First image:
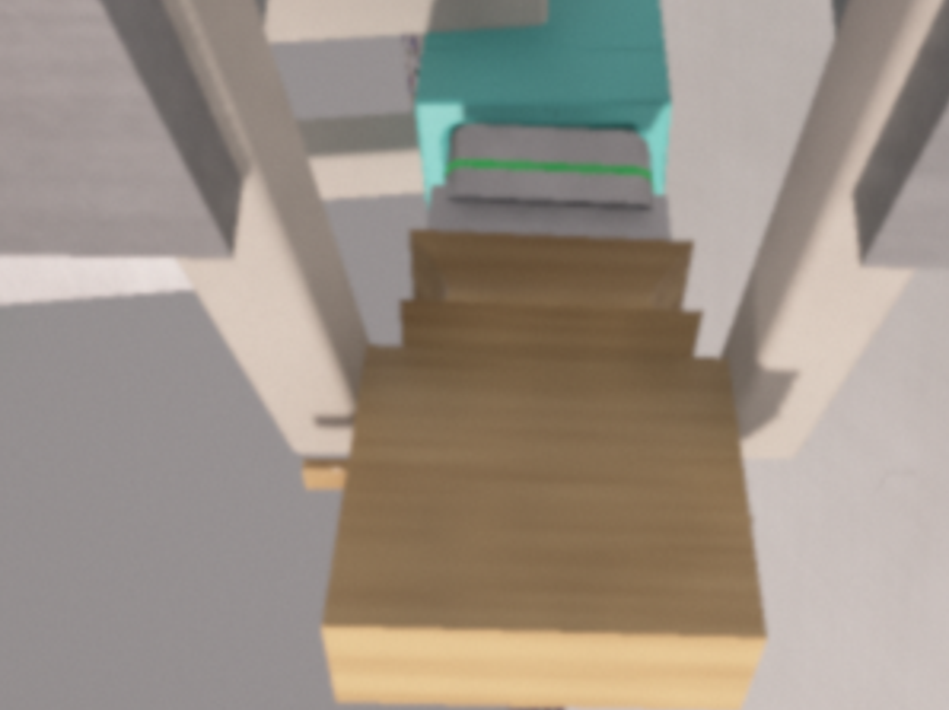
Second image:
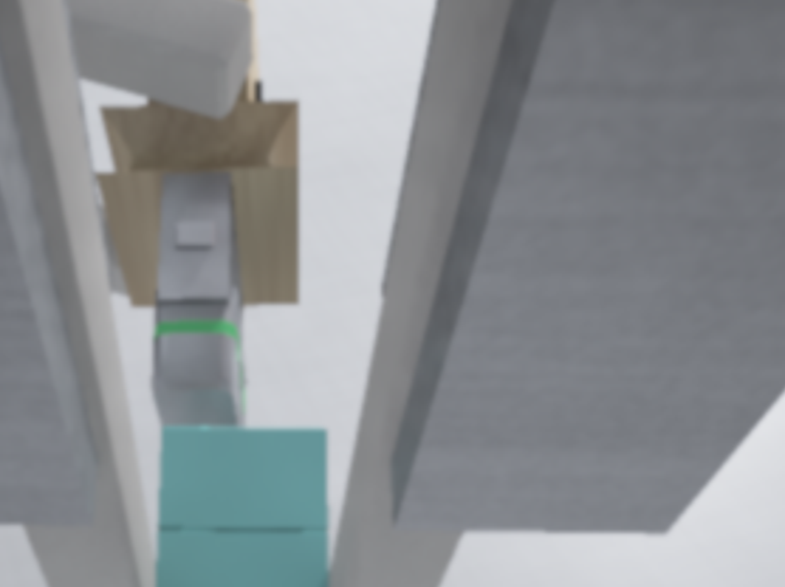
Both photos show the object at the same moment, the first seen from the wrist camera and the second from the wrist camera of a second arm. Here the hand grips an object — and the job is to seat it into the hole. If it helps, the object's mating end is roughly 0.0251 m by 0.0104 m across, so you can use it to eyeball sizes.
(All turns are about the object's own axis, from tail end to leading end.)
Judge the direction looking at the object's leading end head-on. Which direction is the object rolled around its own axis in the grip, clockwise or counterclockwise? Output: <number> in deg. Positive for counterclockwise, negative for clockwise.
2
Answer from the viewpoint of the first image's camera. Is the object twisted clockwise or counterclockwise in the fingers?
Clockwise
